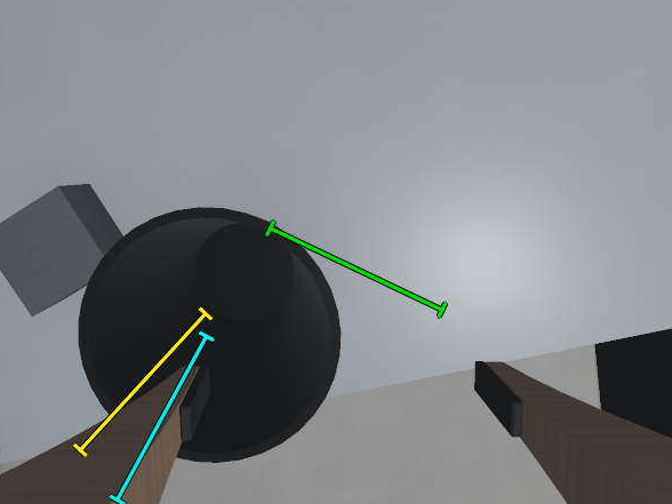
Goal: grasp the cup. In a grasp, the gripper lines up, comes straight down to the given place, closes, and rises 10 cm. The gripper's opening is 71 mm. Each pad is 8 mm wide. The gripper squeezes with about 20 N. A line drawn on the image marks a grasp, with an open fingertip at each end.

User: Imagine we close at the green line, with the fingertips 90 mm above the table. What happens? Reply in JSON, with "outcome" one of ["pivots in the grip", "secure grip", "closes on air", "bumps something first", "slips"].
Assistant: {"outcome": "bumps something first"}
